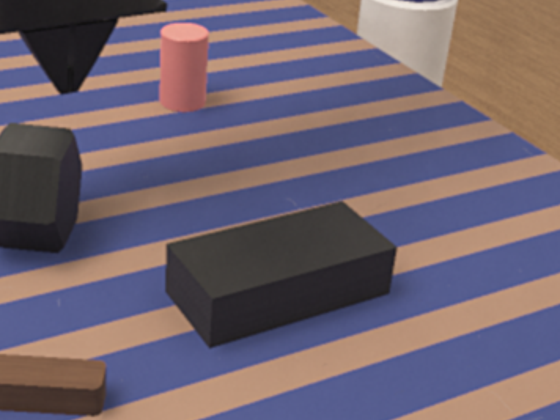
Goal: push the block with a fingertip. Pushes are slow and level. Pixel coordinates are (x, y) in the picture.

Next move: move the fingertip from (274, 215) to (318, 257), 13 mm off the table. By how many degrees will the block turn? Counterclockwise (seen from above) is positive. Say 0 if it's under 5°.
-20
